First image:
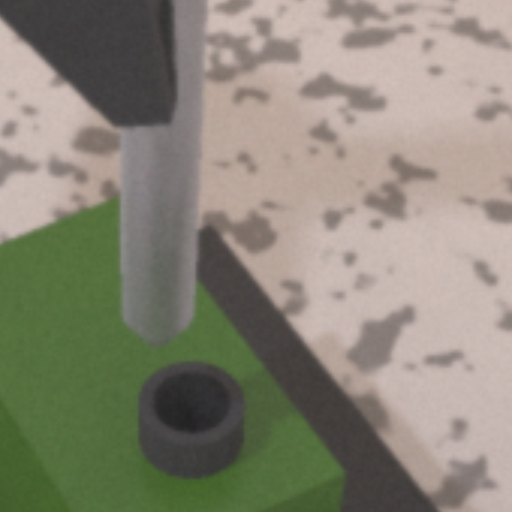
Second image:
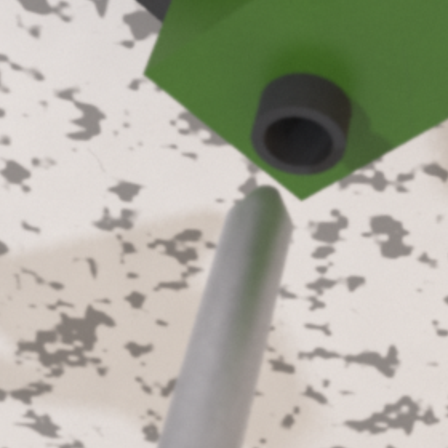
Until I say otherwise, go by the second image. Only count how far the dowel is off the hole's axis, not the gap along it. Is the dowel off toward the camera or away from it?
toward
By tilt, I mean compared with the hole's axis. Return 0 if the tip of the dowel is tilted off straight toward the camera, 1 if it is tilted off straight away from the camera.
0
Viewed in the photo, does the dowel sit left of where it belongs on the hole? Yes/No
Yes
